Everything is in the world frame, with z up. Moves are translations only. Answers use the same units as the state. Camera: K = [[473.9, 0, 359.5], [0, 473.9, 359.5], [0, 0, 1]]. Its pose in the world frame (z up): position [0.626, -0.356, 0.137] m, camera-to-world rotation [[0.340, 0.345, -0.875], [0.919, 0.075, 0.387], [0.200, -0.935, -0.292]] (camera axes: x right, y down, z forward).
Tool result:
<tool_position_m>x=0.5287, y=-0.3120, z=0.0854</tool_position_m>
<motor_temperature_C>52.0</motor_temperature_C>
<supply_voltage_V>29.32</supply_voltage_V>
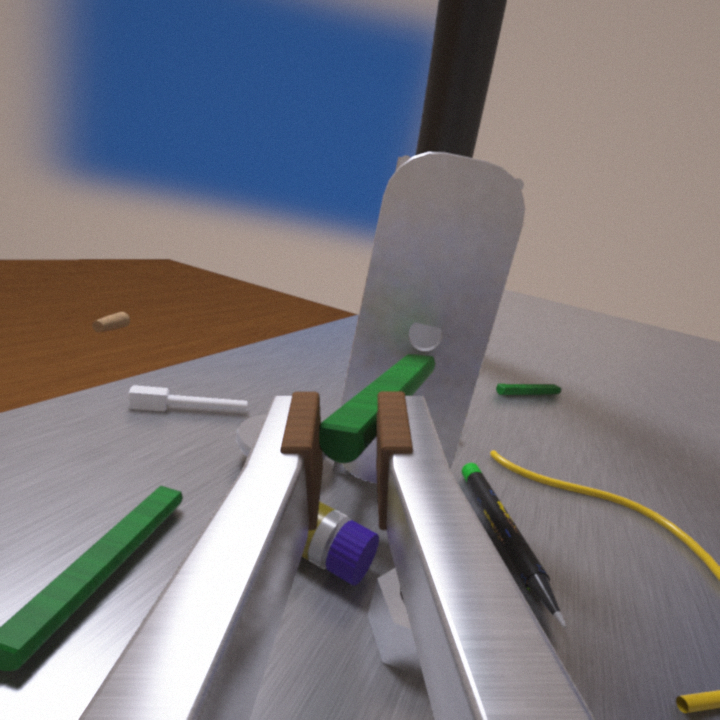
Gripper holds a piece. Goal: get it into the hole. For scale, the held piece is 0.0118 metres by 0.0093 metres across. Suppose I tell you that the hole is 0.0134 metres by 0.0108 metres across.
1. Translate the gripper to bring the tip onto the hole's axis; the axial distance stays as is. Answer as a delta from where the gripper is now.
x=-0.0001, y=-0.0003, z=0.0089
